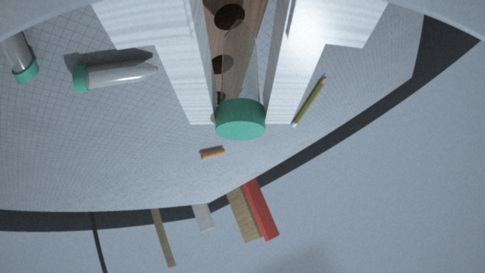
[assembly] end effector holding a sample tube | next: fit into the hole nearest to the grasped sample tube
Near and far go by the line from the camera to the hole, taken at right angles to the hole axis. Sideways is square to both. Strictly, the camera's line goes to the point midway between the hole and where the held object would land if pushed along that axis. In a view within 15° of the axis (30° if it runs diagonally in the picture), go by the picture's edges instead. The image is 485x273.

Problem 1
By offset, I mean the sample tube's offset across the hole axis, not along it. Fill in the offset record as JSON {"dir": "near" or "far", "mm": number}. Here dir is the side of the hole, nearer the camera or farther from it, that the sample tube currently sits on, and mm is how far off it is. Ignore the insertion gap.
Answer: {"dir": "far", "mm": 6.9}

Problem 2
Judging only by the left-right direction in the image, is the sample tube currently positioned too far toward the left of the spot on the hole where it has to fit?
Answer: No

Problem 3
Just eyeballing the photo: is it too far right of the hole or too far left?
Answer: It's too far right.

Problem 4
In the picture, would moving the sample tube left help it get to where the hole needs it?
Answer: Yes

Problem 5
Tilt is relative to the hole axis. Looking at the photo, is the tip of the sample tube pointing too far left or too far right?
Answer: It's pointing too far right.

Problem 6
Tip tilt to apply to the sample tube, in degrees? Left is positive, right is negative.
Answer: +20°

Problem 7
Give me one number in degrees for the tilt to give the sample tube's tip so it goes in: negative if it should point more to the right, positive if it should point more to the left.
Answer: +20°
